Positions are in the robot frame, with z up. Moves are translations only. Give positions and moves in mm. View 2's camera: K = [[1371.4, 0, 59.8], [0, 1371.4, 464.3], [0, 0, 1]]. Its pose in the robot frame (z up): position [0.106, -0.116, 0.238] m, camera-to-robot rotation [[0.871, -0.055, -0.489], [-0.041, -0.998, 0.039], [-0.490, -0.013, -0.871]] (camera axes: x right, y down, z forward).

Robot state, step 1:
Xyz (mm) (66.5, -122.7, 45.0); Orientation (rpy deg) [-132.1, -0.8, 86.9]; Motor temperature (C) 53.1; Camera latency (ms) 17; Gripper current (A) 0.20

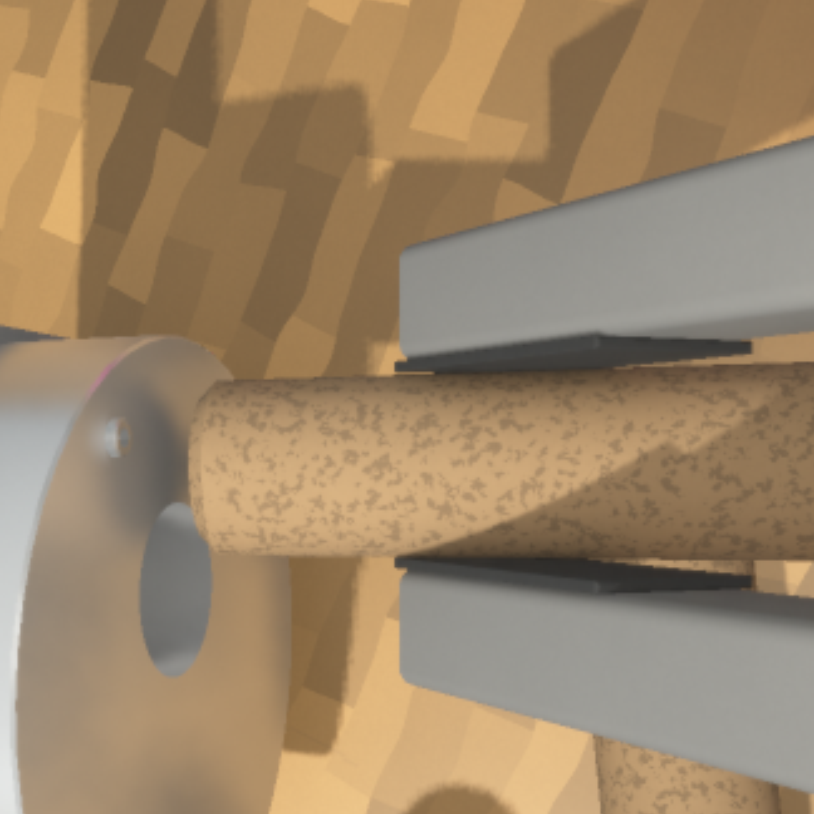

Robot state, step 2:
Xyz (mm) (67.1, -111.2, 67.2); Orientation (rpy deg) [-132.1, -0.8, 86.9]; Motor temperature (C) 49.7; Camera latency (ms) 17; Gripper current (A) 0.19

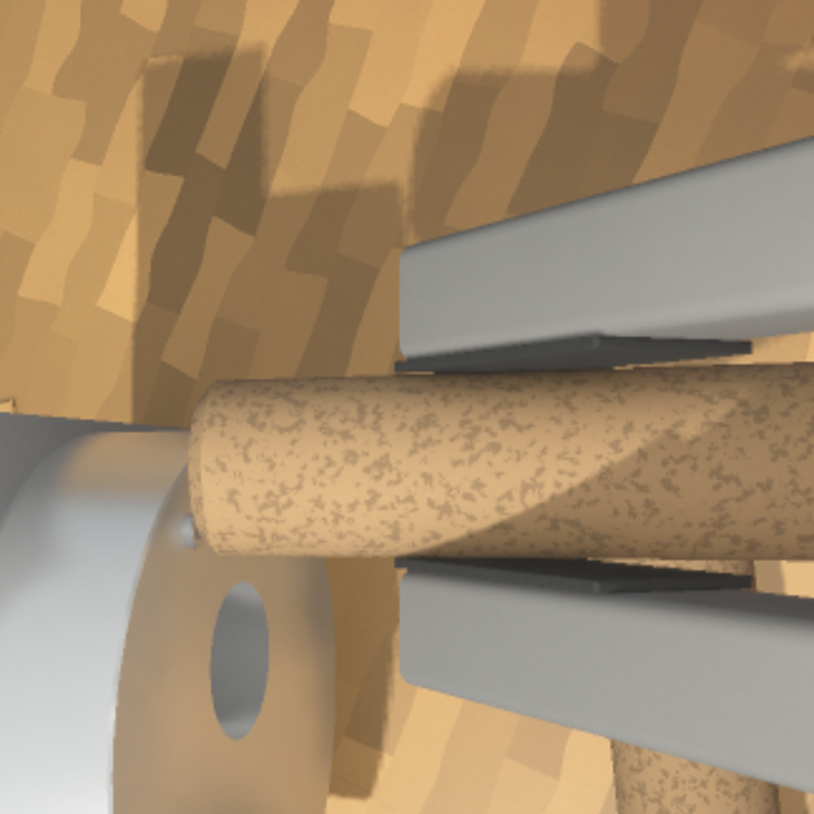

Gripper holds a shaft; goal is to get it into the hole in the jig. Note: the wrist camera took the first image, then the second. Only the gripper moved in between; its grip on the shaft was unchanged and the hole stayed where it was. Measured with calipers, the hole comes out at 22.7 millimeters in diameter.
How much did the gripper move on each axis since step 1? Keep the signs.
(0.6, 11.5, 22.2)
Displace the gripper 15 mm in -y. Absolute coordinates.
(67.1, -126.2, 67.2)
